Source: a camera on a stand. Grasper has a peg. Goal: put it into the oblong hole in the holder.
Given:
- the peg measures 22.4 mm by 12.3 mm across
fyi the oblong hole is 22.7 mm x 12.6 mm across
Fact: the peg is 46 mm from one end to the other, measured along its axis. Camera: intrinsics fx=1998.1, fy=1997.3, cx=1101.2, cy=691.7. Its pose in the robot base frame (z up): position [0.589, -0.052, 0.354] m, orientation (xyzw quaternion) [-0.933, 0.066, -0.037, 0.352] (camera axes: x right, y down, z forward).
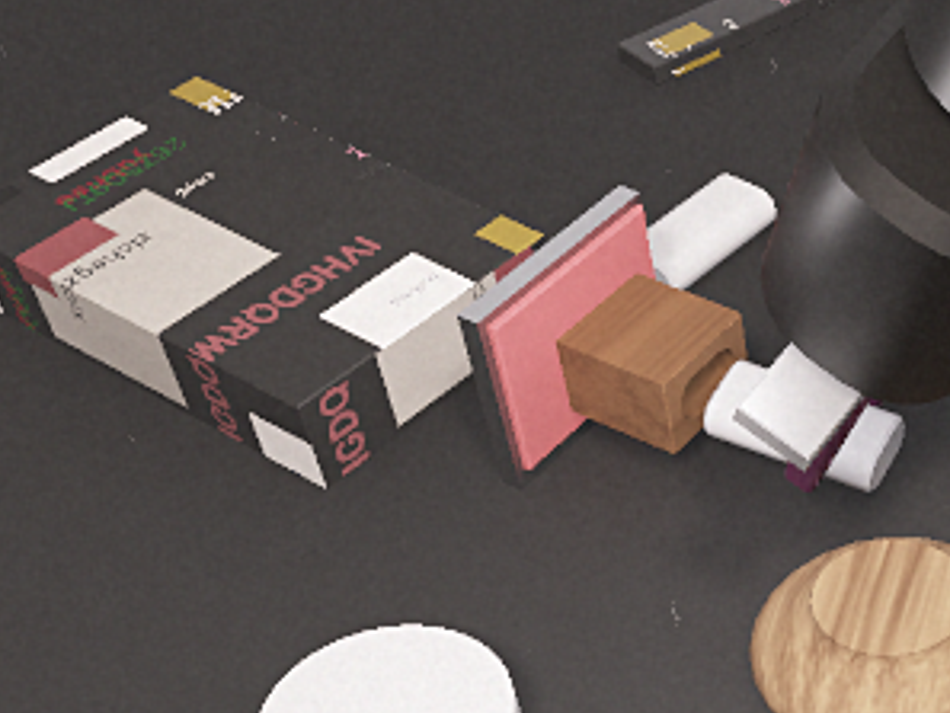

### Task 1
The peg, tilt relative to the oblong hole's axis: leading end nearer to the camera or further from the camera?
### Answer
Nearer
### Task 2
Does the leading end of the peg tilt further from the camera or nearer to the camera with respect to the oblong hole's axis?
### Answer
Nearer
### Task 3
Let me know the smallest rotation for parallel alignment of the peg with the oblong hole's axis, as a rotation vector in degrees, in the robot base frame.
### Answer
[-3, -4, -8]
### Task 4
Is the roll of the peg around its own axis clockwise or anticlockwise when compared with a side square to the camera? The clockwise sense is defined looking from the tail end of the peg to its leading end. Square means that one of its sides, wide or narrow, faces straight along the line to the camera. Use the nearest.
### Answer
Clockwise
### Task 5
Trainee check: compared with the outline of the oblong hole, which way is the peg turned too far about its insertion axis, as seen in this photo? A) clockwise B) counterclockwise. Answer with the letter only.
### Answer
B
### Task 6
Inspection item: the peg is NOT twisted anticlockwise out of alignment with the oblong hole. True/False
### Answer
False
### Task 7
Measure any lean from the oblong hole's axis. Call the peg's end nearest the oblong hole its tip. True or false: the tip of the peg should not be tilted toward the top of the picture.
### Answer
False
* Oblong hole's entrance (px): (708, 383)
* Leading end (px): (722, 396)
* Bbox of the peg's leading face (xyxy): [703, 363, 741, 429]
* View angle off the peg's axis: 69 degrees
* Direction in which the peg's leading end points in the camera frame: [-0.93, -0.34, 0.15]
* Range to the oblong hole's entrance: 52.1 cm
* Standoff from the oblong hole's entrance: 3 mm
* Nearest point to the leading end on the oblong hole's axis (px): (718, 387)
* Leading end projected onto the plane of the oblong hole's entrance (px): (712, 392)
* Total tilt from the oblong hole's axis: 10 degrees
